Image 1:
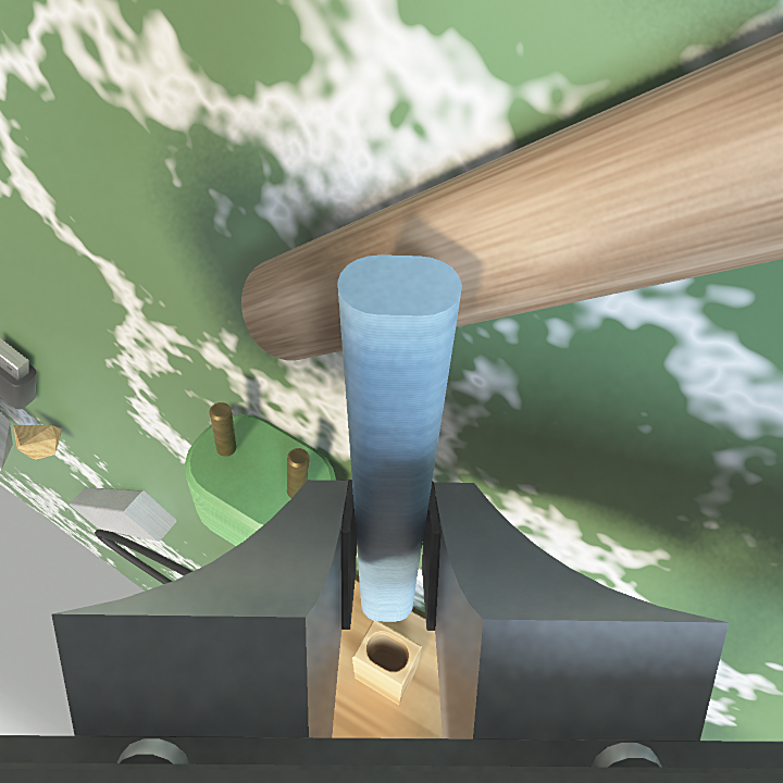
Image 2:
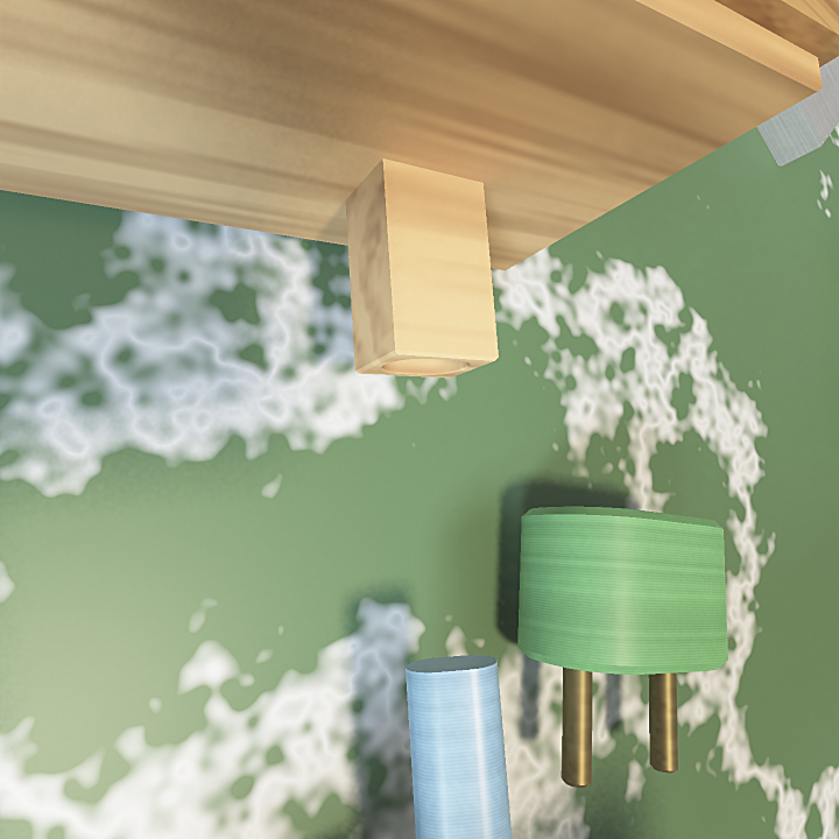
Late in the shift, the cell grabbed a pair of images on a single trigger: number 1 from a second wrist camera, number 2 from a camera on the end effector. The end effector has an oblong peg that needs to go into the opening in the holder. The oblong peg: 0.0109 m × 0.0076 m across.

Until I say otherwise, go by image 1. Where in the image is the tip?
(387, 602)

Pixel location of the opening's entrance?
(387, 651)

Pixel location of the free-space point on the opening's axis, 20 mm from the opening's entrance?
(388, 627)

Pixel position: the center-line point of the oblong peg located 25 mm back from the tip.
(388, 558)

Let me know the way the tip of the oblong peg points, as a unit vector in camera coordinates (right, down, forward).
[-0.03, 0.60, 0.80]

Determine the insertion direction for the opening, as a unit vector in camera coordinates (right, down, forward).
[-0.03, 0.62, 0.79]

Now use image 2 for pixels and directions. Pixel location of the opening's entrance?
(426, 367)

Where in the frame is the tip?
(451, 663)

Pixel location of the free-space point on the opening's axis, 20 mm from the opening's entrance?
(437, 529)

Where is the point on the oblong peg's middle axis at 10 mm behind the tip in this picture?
(458, 753)

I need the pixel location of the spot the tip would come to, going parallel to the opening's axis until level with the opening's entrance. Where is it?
(430, 368)

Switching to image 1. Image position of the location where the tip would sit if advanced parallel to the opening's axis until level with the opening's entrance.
(385, 648)

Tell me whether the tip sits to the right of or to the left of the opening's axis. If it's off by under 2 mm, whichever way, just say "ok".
ok

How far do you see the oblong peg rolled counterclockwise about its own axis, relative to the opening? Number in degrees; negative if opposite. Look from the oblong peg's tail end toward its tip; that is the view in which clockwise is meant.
+28.2

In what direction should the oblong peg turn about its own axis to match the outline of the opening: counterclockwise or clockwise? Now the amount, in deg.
28.2 degrees clockwise

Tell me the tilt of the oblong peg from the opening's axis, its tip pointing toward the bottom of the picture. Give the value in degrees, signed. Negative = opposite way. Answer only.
-1.2

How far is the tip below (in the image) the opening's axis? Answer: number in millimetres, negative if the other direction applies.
-1

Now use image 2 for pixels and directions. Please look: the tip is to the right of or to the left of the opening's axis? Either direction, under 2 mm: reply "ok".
ok
